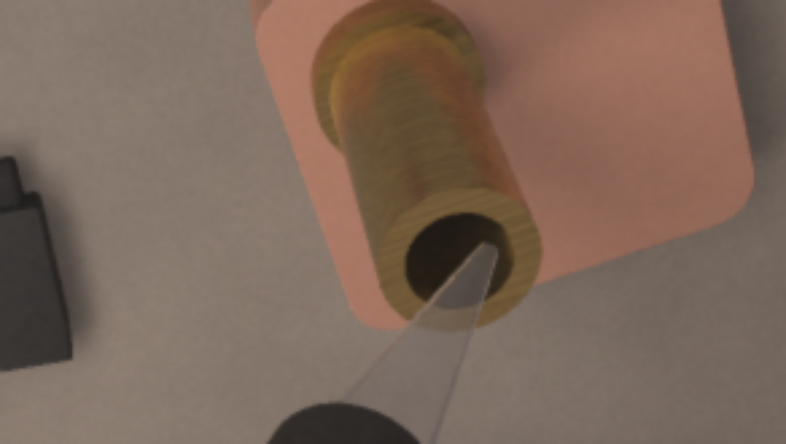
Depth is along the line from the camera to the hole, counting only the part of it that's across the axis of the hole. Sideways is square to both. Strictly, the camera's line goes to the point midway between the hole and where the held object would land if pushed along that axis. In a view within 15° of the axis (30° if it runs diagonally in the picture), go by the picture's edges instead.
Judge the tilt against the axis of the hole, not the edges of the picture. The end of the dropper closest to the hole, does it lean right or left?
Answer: It leans right.

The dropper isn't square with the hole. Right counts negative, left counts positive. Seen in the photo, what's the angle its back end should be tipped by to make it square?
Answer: -22.9°

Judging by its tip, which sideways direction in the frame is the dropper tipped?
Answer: Right

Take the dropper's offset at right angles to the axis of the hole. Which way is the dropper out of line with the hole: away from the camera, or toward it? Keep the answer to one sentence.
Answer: It is out of line toward the camera.

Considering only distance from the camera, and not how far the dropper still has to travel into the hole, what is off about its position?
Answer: It is too close to the camera

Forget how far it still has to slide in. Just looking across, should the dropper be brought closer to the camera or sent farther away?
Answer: farther away

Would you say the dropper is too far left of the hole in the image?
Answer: No

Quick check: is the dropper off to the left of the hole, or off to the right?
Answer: It's off to the right.

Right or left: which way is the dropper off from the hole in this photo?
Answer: It's off to the right.

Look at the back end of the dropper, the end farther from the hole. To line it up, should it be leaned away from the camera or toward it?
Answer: Away

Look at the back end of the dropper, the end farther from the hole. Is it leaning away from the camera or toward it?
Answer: Toward it
